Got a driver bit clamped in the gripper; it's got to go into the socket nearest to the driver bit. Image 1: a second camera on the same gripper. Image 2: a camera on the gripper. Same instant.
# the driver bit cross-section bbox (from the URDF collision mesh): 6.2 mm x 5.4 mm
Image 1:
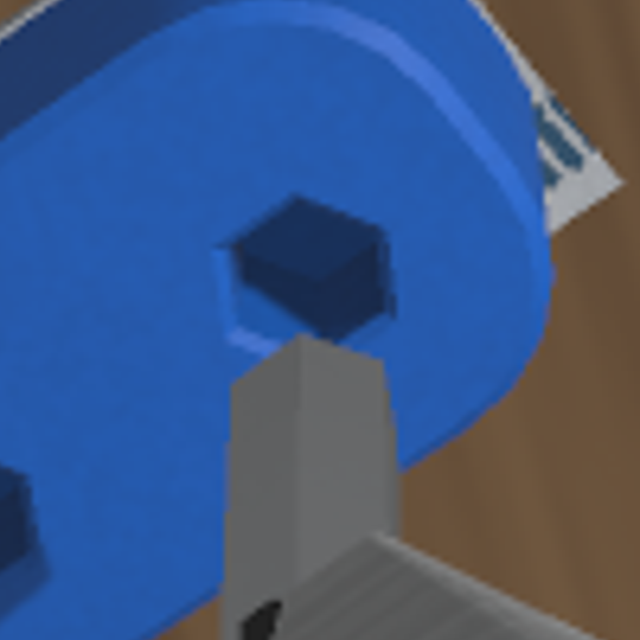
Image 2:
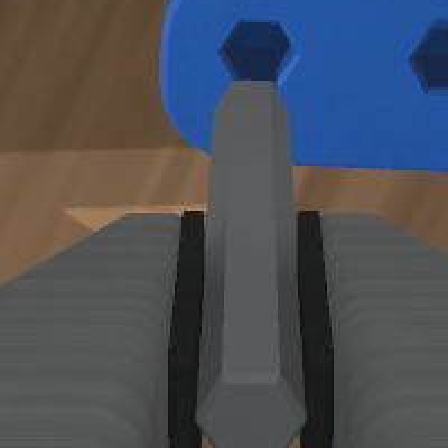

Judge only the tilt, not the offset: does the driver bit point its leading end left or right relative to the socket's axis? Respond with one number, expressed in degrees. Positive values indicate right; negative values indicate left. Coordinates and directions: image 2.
-1
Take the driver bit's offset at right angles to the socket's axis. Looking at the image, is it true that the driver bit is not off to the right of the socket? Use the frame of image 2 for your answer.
Yes
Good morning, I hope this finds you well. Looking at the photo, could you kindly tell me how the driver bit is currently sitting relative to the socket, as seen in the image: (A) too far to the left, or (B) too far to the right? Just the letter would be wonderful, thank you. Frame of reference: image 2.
A
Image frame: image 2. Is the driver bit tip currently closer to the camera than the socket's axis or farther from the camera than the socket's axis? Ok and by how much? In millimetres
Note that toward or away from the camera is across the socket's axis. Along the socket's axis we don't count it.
0.0 mm
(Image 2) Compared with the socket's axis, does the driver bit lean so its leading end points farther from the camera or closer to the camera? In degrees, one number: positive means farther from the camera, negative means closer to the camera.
2
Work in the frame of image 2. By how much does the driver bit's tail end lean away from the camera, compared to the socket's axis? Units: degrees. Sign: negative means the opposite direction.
-2
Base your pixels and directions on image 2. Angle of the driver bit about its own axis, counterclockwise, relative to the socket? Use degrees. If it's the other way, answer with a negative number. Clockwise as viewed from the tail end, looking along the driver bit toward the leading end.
2
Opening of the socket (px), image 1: (305, 285)
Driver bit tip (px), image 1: (314, 405)
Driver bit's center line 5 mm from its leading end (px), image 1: (314, 478)
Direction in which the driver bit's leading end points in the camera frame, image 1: [0.00, -0.37, 0.93]
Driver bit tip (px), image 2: (250, 108)
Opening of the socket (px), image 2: (259, 53)
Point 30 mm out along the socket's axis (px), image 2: (255, 238)
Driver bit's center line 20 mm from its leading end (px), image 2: (250, 233)
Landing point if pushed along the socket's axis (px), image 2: (252, 53)
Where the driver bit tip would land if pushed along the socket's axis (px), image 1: (318, 276)
